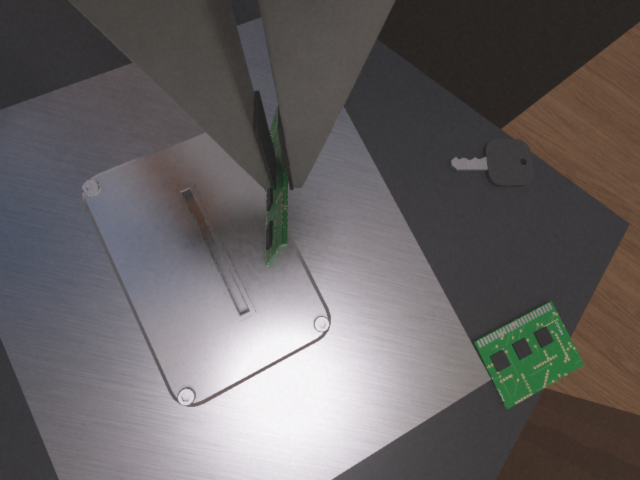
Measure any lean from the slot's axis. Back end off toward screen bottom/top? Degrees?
Toward screen top, 4°
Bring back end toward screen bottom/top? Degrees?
Toward screen bottom, 4°
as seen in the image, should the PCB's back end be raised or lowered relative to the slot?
it should be lowered.
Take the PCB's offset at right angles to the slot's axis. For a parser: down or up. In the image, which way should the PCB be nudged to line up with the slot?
down
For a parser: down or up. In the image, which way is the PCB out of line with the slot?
up
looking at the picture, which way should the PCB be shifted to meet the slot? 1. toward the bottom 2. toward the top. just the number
1
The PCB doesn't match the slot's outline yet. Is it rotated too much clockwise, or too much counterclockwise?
It's rotated too much clockwise.
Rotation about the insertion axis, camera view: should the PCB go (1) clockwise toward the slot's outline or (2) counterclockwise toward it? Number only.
2
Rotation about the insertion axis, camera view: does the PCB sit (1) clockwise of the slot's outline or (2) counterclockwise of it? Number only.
1
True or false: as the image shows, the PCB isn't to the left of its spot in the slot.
True
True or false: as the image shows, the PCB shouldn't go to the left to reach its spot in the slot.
False
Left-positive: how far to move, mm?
19.6 mm
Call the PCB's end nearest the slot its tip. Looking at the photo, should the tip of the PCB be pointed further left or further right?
It should be pointed further right.
